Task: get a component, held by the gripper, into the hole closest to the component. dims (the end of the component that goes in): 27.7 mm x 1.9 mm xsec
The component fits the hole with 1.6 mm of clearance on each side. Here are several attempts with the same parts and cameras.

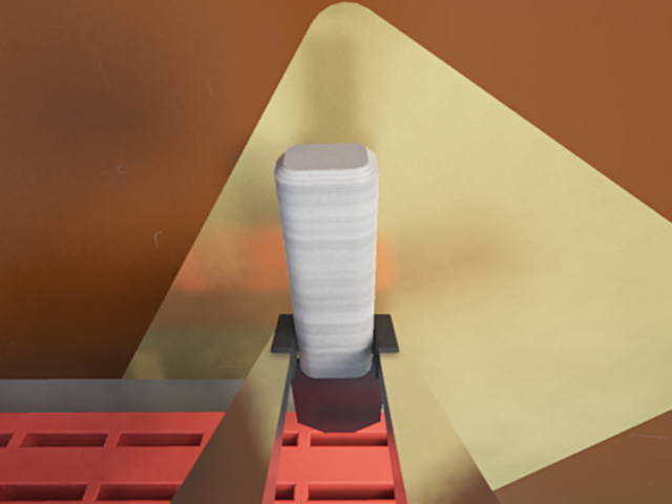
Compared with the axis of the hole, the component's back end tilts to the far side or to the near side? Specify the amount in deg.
1.4° to the far side

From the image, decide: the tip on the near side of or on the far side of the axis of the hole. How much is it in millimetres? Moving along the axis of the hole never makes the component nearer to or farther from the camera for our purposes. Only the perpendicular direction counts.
3.8 mm to the near side

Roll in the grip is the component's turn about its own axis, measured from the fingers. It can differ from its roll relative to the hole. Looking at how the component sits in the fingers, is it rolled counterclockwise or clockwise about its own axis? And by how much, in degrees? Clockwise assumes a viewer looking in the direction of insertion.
0.0°

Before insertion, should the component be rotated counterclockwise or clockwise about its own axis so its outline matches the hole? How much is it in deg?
0.0°

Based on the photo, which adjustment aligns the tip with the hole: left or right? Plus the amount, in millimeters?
4.3 mm right

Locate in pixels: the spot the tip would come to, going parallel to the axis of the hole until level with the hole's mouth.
(339, 448)

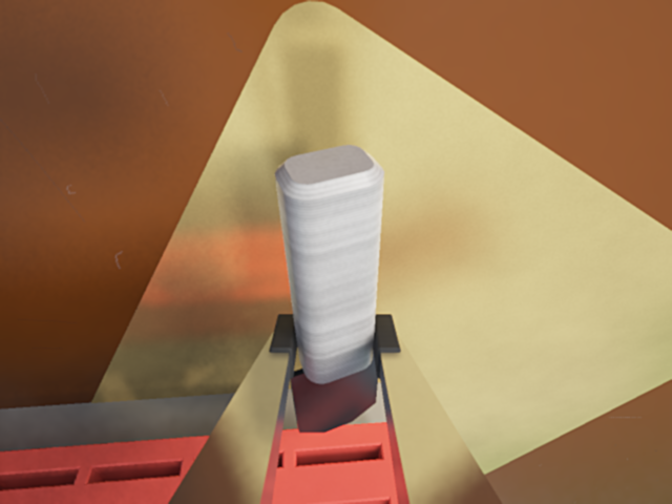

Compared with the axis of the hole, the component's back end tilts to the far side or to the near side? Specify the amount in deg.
0.9° to the far side

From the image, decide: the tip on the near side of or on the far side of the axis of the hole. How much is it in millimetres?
5.2 mm to the far side

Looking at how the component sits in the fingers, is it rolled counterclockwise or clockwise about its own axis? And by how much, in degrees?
21.6° counterclockwise

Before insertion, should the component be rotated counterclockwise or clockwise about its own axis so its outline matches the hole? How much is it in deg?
17.2° clockwise

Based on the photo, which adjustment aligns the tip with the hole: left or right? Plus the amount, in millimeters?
0.4 mm right

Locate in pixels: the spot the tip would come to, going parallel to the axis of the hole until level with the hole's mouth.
(337, 440)

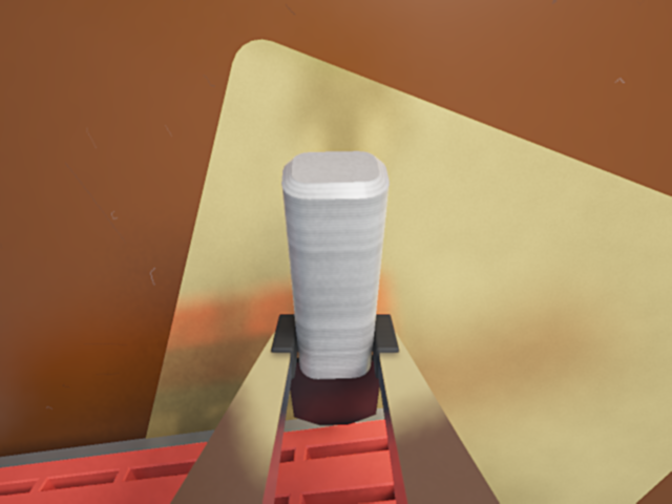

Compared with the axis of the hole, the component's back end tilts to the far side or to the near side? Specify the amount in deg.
18.5° to the near side

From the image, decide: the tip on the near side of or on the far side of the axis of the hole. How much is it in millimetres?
1.2 mm to the far side

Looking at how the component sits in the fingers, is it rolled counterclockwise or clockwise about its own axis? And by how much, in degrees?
2.1° counterclockwise

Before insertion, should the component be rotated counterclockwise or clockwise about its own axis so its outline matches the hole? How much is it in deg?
2.1° clockwise

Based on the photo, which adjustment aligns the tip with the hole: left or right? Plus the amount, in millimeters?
1.9 mm right

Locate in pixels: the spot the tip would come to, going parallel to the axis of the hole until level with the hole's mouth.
(341, 446)

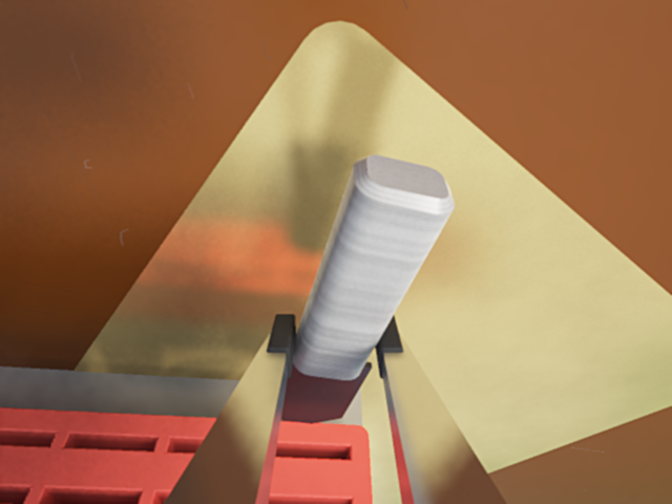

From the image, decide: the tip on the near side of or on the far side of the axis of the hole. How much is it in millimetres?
2.5 mm to the far side

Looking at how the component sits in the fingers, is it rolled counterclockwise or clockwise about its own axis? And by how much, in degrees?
0.1° clockwise

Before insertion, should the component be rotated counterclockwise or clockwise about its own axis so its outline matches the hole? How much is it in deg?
0.0°

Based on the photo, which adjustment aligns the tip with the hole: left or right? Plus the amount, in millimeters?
5.5 mm right

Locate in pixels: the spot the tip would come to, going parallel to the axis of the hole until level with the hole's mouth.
(295, 441)

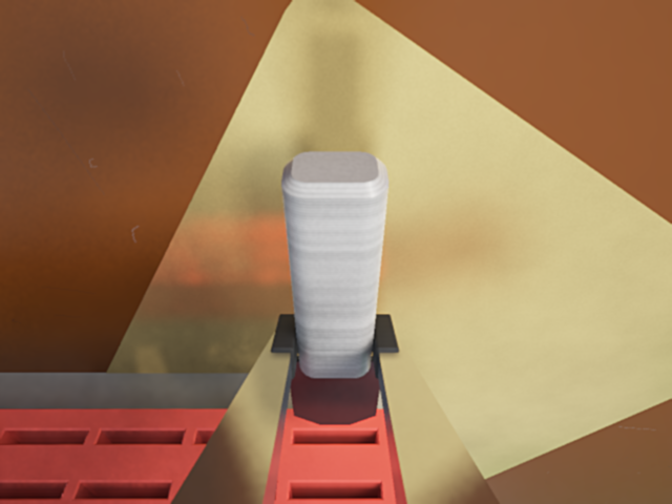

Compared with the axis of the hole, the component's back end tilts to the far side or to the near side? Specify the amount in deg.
0.0°

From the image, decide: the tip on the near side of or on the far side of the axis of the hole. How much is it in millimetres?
0.0 mm

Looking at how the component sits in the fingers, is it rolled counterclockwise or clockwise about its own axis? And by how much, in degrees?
0.0°

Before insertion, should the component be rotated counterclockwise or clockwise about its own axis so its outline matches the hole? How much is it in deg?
0.0°

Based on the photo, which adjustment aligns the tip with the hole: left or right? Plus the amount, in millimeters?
0.0 mm

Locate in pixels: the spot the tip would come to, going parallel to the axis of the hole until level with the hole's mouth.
(335, 436)

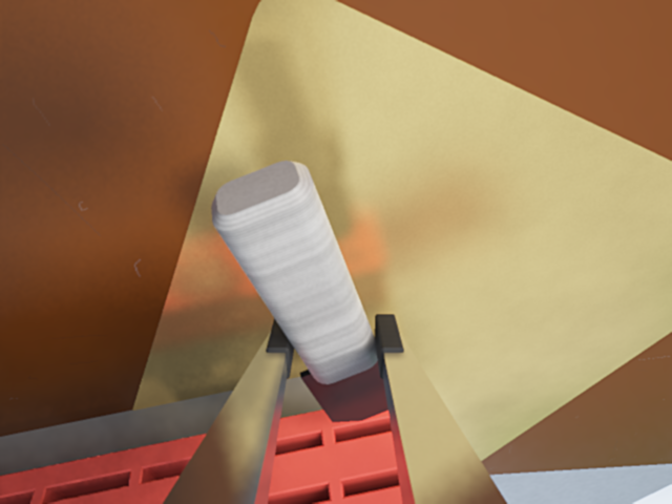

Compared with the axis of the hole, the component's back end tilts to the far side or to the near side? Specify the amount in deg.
0.7° to the near side

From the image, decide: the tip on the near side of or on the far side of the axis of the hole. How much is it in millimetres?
0.2 mm to the far side

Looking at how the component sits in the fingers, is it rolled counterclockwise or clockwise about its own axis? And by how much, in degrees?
15.1° counterclockwise

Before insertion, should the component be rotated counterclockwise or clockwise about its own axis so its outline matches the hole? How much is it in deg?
6.0° clockwise

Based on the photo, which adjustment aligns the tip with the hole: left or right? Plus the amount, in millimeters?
0.2 mm left

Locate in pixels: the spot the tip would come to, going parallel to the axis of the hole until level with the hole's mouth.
(375, 426)
